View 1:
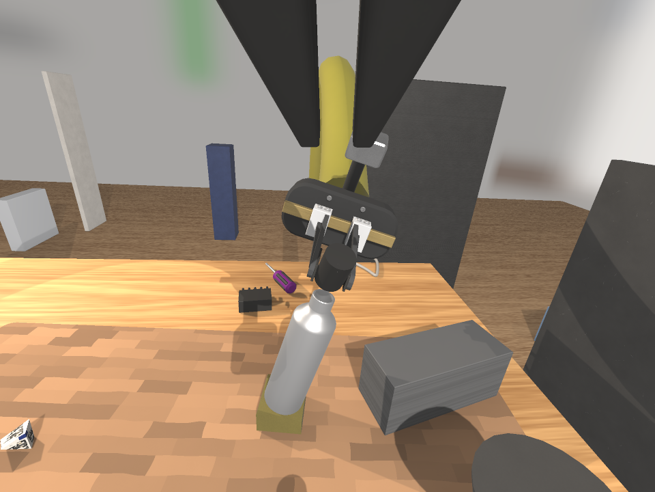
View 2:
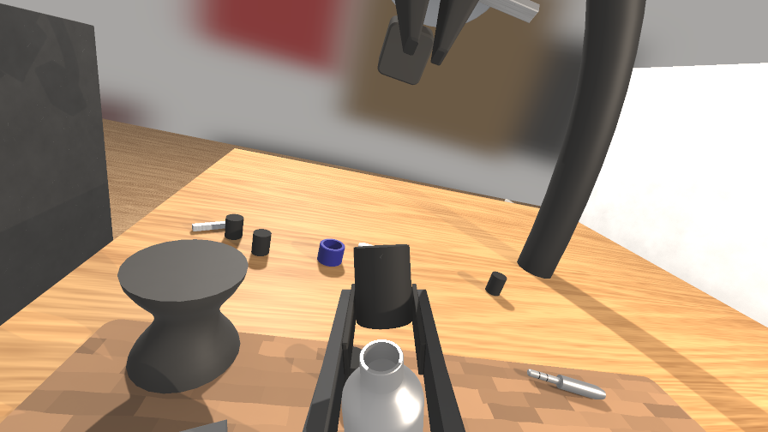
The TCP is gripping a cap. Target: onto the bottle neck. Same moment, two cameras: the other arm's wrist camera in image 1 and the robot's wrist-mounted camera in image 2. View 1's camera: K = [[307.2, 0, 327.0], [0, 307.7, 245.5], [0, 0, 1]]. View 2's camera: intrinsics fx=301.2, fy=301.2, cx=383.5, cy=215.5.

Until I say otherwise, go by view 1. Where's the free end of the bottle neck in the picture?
(324, 296)
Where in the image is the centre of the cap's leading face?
(328, 278)
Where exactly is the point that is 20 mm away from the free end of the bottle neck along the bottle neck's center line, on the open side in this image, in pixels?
(333, 272)
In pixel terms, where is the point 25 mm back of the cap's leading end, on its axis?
(340, 257)
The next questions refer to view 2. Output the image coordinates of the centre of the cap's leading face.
(384, 320)
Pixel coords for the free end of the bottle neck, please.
(381, 355)
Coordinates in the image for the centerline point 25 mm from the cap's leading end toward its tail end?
(381, 250)
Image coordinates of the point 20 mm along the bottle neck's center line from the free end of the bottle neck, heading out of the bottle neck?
(379, 312)
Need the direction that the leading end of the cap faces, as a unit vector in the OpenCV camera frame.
[0.05, 1.00, -0.06]
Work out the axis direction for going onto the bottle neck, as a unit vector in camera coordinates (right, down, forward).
[0.02, 0.92, 0.38]
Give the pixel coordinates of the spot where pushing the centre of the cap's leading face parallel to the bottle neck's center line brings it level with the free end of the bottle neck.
(385, 352)
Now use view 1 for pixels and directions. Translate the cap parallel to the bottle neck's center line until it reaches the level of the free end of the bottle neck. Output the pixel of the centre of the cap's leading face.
(321, 296)
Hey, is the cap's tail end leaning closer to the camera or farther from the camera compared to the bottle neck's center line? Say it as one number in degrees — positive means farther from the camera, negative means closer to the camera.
-25.3
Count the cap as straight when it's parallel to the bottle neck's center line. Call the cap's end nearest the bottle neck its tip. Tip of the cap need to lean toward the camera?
Yes
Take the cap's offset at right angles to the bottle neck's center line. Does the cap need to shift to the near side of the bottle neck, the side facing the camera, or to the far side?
far
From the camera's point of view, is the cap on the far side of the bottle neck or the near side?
The near side
